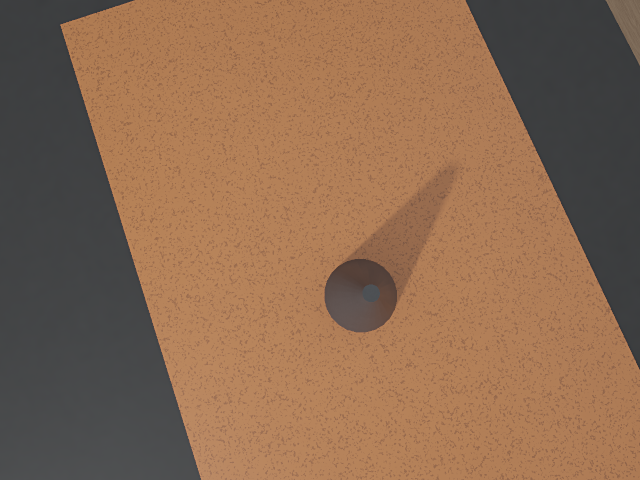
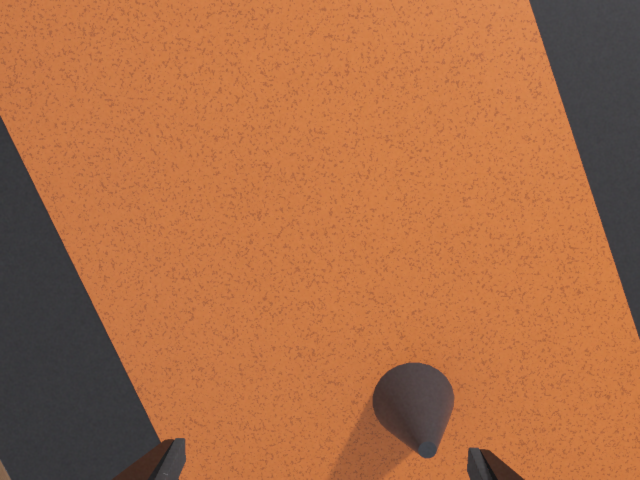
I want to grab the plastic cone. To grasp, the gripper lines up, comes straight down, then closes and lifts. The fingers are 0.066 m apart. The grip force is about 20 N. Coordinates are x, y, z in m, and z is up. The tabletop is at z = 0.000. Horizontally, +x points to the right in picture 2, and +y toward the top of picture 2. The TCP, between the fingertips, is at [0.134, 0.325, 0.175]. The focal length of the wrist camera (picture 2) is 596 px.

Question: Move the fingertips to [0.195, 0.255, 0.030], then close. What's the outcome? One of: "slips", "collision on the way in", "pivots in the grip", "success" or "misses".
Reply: success

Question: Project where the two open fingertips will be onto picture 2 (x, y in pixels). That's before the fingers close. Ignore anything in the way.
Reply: [386, 424] and [520, 428]

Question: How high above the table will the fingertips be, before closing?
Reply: 0.030 m

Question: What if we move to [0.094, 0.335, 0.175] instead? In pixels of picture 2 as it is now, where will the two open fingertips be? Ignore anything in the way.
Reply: [13, 408] and [295, 417]

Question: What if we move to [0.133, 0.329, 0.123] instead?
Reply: [223, 351] and [430, 357]

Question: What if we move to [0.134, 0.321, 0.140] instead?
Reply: [215, 397] and [440, 404]

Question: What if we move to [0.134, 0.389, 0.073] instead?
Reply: [244, 154] and [416, 158]

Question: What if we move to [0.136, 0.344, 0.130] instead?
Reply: [227, 313] and [444, 319]

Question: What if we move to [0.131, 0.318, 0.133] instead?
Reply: [212, 397] and [427, 403]

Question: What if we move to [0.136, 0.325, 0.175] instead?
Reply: [193, 449] and [474, 458]
